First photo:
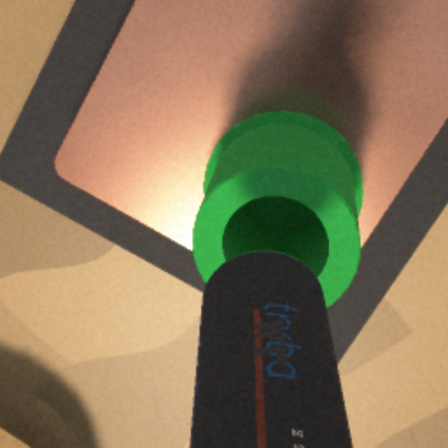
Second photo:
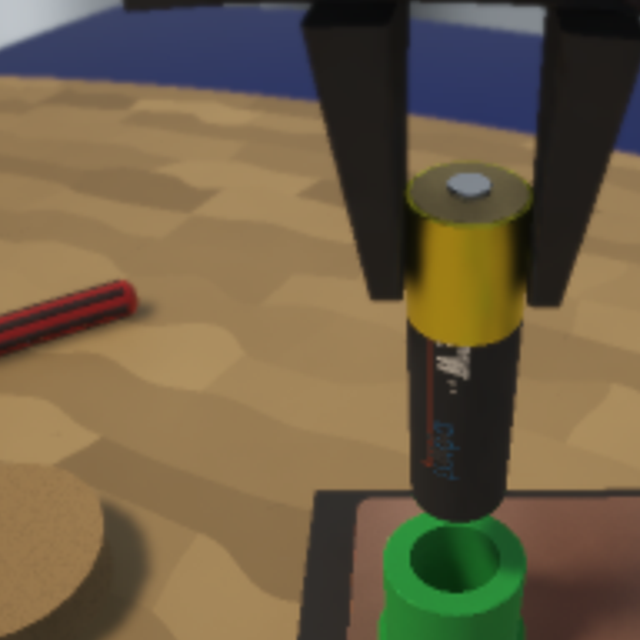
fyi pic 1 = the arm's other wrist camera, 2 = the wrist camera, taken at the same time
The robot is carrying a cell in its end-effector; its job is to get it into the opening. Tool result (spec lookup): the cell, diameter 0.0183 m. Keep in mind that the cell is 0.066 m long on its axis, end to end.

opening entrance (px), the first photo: [275, 246]
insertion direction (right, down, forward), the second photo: [-0.04, 0.79, 0.62]
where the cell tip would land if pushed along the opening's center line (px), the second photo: [455, 554]
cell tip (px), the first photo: [263, 302]
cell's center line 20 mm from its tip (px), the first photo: [268, 399]

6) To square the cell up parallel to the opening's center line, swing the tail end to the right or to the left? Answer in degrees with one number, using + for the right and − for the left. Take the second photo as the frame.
0.4

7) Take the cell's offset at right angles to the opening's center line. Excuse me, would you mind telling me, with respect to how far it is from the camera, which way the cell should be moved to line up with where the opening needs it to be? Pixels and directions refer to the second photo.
Nearer the camera

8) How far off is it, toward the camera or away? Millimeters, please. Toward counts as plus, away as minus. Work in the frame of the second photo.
-0.8 mm

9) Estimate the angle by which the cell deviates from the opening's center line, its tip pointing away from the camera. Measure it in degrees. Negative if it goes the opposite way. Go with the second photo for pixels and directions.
7.5
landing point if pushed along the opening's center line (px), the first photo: [271, 243]
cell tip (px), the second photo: [458, 486]

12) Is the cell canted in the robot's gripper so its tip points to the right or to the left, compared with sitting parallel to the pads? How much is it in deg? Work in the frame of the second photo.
0.0 deg
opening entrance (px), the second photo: [454, 557]
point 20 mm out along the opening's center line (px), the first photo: [267, 306]
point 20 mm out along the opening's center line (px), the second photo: [458, 488]

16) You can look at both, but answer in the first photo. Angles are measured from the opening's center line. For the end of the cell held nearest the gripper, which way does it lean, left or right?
right
